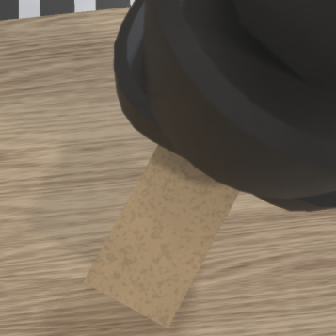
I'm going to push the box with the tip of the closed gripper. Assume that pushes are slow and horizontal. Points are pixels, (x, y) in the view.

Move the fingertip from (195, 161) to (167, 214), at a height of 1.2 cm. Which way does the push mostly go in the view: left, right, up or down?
down

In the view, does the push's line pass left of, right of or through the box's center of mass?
Through it

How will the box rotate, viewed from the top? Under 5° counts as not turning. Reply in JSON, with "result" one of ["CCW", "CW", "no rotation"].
{"result": "no rotation"}
